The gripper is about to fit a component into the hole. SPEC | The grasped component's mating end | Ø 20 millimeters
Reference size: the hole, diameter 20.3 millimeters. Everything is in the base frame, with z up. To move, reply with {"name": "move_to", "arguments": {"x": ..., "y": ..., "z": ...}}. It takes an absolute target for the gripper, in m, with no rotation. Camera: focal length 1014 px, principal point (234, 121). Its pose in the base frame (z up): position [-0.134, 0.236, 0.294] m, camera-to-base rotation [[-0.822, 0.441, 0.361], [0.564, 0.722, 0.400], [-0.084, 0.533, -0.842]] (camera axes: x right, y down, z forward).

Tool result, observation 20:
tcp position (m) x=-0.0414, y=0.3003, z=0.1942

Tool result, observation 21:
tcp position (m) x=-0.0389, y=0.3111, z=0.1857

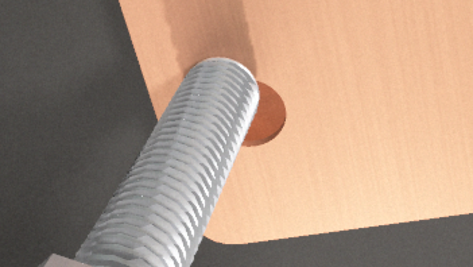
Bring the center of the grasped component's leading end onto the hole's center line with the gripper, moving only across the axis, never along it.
{"name": "move_to", "arguments": {"x": -0.0398, "y": 0.3204, "z": 0.1857}}
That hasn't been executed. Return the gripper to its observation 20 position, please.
{"name": "move_to", "arguments": {"x": -0.0414, "y": 0.3003, "z": 0.1942}}
